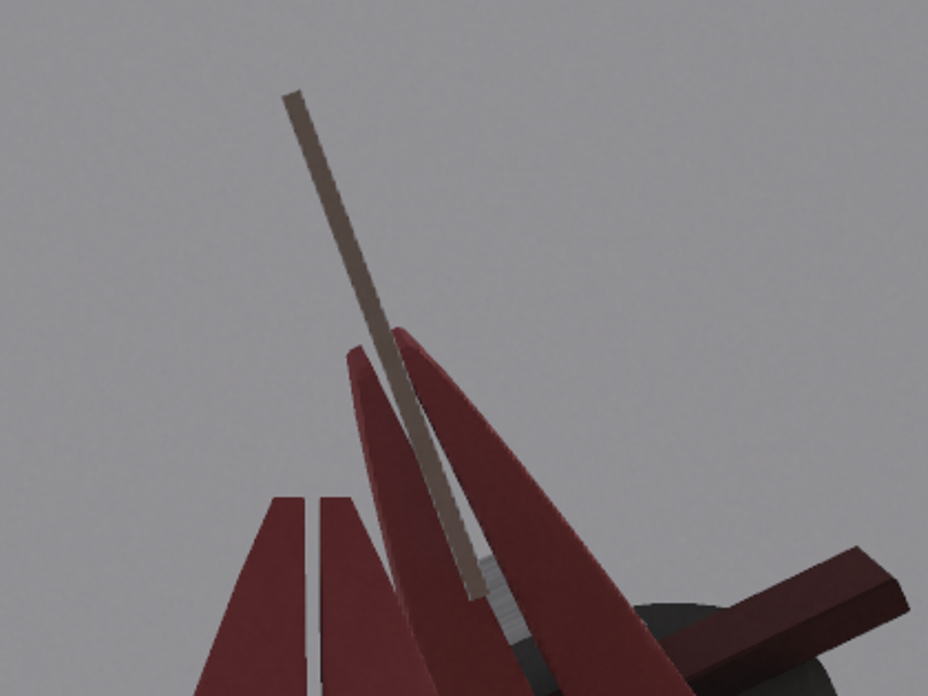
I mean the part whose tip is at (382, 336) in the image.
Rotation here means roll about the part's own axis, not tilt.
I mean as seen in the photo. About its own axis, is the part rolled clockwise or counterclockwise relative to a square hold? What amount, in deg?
5.9 deg clockwise

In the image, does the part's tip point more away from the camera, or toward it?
toward
